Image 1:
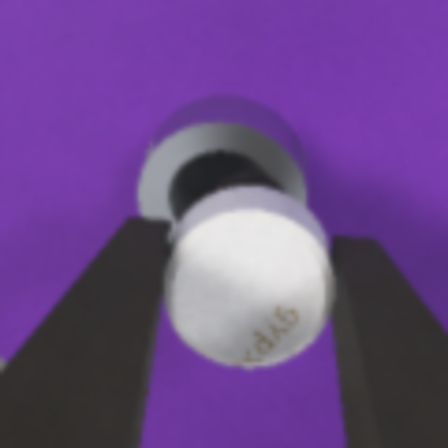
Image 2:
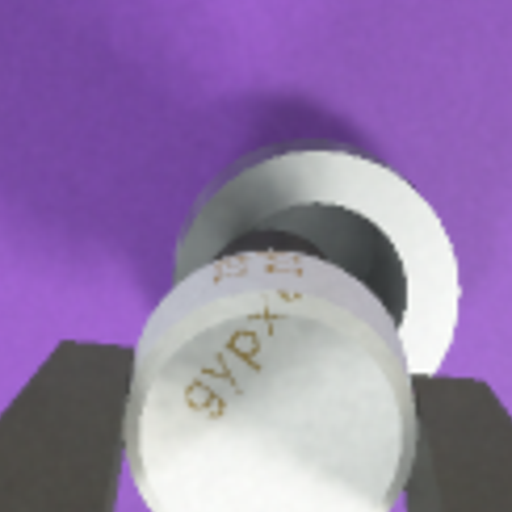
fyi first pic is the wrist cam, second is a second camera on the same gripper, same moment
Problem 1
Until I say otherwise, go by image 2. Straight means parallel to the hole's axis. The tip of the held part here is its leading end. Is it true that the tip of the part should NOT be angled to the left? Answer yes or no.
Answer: no
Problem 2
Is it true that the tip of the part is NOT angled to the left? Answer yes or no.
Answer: yes
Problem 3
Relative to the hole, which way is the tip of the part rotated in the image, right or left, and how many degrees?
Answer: Right, 2.6 degrees
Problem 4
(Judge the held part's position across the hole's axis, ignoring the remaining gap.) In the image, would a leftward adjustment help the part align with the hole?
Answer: No
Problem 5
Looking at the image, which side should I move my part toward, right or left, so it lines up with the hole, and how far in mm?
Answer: Right, 3.4 mm
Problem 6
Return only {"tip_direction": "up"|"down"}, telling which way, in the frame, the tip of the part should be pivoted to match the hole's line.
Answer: {"tip_direction": "down"}
